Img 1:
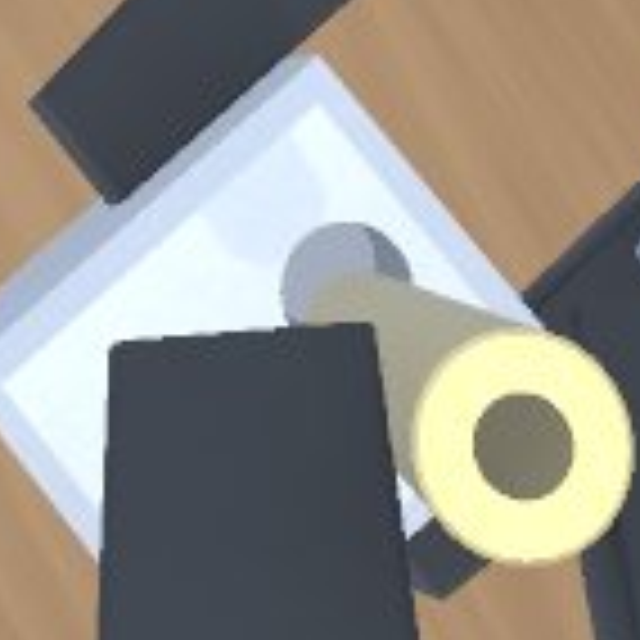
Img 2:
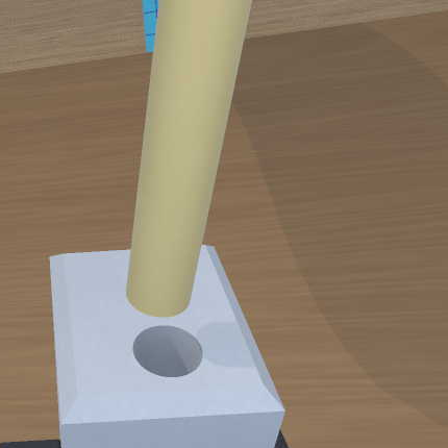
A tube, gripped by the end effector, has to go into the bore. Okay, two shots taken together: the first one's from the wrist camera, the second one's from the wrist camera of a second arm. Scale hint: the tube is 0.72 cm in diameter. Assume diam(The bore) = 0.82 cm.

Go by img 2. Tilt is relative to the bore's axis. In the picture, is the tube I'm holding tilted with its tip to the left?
Yes
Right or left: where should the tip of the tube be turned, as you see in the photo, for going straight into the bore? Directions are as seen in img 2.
right
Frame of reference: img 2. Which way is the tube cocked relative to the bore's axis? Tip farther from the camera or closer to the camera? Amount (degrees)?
0°
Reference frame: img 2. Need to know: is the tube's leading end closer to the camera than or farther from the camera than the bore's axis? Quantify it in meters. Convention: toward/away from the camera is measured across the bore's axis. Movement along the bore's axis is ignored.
Farther, 0.0006 m
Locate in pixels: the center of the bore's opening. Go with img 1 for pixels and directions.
(347, 291)
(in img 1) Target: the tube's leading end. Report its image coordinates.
(364, 336)
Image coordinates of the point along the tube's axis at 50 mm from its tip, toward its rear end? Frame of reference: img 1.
(460, 402)
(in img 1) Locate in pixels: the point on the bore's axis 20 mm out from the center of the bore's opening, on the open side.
(381, 324)
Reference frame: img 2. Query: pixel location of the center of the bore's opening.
(167, 350)
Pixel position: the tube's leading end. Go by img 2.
(157, 294)
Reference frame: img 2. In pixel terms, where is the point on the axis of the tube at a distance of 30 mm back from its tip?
(200, 28)
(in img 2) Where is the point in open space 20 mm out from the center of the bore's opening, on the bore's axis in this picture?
(181, 213)
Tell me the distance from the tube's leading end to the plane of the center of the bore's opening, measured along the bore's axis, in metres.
0.0082 m
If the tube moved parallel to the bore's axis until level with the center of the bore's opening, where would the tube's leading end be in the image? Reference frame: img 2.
(153, 344)
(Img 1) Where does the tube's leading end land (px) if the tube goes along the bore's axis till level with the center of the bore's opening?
(350, 322)
